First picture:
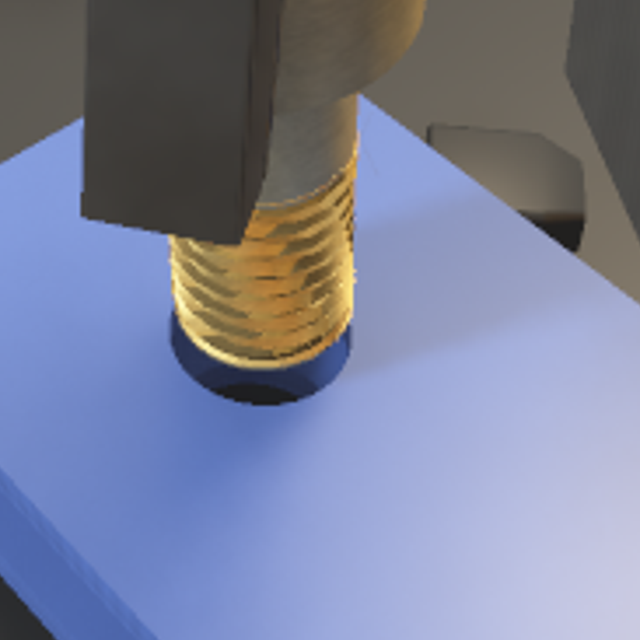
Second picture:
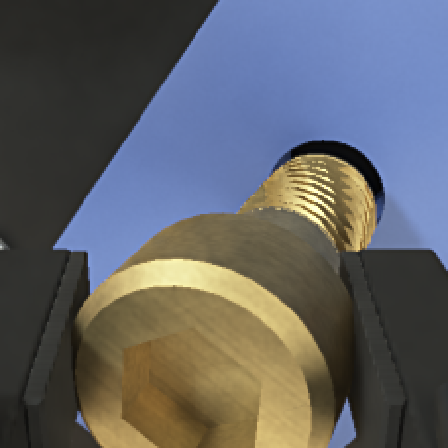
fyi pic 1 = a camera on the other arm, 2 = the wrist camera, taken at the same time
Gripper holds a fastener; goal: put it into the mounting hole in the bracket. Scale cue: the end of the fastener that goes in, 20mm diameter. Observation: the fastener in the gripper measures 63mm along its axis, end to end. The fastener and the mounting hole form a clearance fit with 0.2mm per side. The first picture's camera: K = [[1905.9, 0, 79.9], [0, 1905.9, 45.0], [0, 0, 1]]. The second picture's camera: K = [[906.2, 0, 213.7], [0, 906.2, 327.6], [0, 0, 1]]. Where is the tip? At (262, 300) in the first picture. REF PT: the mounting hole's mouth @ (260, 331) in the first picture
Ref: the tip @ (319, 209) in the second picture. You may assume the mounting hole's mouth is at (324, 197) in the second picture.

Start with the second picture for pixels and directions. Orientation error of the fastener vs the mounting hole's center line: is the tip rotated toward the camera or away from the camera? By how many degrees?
Away, 1.4 degrees
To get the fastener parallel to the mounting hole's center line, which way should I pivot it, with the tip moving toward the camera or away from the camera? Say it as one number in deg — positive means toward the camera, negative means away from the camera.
1.4
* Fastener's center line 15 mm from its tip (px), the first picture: (260, 213)
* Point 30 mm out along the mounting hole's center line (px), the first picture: (273, 141)
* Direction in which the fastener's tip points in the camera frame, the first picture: [0.08, 0.70, 0.71]
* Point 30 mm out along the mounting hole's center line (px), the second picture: (292, 274)
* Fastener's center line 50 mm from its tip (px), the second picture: (226, 345)
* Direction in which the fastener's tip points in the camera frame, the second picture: [0.32, -0.43, 0.84]
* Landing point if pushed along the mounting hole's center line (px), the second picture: (324, 197)
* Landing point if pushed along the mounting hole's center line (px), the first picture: (260, 332)
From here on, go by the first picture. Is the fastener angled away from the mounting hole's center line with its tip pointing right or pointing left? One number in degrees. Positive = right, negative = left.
3.2
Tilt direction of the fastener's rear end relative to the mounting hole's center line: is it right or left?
Left
